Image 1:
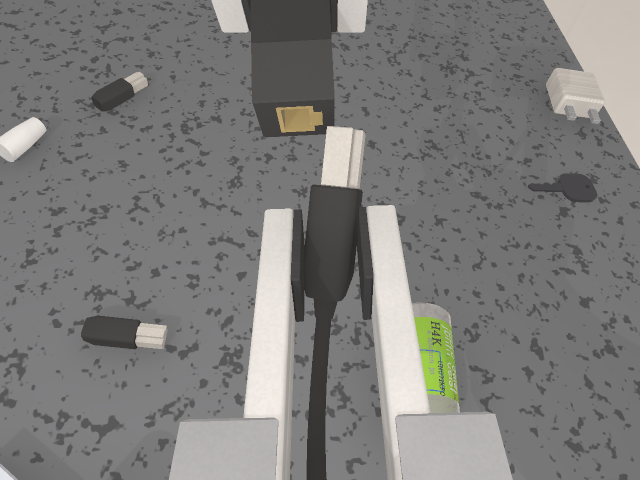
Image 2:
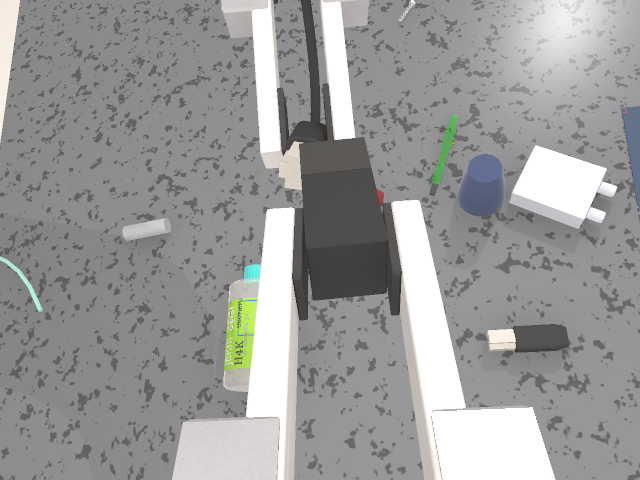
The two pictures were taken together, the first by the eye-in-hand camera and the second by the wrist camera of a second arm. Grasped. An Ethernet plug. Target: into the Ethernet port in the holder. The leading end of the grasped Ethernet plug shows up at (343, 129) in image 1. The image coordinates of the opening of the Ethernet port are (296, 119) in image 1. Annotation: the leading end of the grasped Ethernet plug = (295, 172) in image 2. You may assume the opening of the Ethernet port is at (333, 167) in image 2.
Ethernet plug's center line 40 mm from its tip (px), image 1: (327, 279)
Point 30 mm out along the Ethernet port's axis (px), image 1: (300, 232)
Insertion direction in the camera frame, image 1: [-0.04, -0.97, 0.22]
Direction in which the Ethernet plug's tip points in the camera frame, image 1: [0.10, -0.99, -0.10]
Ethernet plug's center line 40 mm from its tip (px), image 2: (311, 139)
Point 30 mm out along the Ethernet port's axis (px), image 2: (326, 117)
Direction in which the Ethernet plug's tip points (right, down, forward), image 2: [-0.11, 0.44, -0.89]
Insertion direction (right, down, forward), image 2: [0.07, 0.69, -0.72]
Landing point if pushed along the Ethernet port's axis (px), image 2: (295, 177)
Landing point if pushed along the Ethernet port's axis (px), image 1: (343, 121)

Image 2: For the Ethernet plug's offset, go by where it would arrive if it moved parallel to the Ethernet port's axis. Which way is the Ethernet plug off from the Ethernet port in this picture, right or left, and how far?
Left, 12.2 mm

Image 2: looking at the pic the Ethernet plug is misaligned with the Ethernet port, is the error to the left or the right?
to the left

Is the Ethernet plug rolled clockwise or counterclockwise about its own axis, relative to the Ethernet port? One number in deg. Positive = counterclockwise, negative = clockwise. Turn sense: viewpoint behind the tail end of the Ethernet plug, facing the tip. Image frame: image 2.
+10

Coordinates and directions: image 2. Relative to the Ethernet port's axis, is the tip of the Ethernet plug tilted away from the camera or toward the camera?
Toward

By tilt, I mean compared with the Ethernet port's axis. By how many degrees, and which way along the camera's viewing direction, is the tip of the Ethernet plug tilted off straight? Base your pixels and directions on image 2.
19° toward the camera

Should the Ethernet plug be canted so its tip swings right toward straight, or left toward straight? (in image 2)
Right

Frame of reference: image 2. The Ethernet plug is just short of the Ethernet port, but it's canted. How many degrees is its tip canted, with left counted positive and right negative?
+9°

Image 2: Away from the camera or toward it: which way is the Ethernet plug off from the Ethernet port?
away

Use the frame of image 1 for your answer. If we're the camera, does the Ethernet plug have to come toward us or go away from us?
toward us

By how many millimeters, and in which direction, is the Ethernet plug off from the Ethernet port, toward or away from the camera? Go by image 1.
2.3 mm away from the camera

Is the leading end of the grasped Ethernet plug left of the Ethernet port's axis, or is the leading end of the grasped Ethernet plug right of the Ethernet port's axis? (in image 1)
Right

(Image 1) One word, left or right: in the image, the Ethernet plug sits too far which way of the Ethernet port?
right
